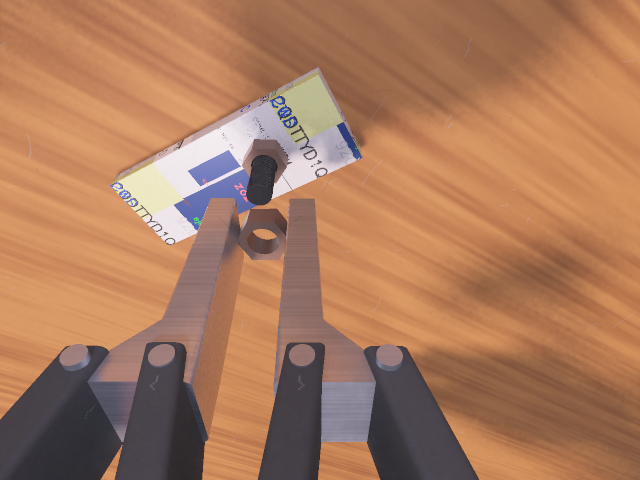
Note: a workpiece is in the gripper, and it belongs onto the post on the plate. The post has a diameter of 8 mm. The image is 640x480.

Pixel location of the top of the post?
[259, 195]
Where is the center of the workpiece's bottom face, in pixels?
[266, 227]
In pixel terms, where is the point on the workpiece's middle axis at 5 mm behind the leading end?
[263, 237]
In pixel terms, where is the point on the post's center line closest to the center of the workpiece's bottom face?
[254, 219]
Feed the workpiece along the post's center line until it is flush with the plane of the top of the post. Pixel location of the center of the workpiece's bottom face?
[269, 202]
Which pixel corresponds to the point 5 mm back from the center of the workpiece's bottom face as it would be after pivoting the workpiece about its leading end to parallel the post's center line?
[264, 238]
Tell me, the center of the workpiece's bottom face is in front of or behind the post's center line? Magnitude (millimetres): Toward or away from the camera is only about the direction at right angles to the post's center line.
Behind, 2 mm
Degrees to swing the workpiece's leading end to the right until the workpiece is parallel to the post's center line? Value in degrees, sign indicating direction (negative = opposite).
-2
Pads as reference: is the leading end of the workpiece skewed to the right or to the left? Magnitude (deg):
Right, 2°
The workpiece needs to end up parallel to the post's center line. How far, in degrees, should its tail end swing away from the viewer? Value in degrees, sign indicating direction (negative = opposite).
2
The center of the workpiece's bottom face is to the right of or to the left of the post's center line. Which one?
Right
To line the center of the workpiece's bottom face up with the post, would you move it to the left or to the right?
Left
